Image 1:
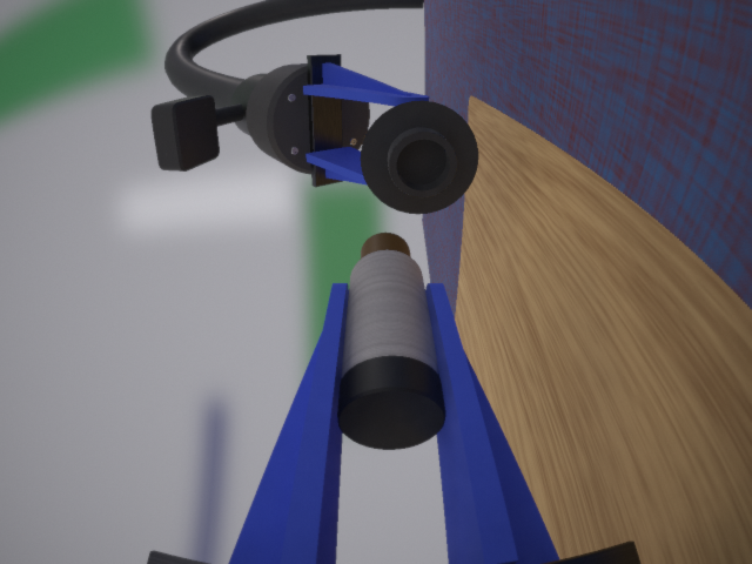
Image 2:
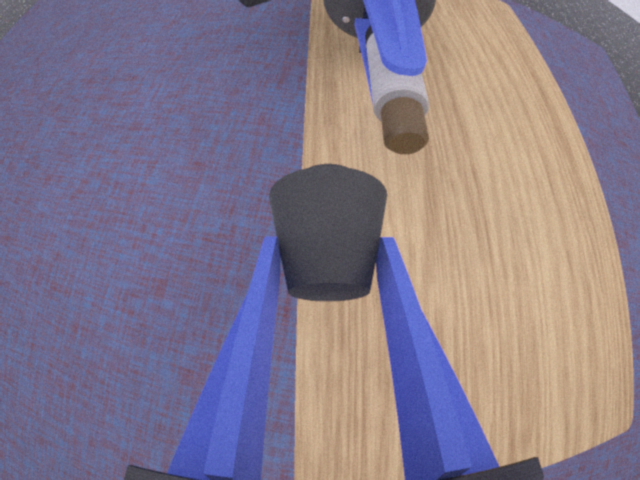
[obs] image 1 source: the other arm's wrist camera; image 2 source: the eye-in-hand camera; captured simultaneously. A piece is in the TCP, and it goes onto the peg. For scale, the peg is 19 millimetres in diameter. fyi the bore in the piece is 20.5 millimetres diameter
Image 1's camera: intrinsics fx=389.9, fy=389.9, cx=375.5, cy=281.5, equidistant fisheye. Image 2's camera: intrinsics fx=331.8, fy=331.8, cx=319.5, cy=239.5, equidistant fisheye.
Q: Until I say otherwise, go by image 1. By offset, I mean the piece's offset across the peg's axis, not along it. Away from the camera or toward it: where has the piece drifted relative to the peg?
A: Toward it
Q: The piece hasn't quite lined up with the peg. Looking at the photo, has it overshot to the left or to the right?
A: It has overshot to the right.
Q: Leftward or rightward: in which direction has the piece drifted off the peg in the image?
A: Rightward
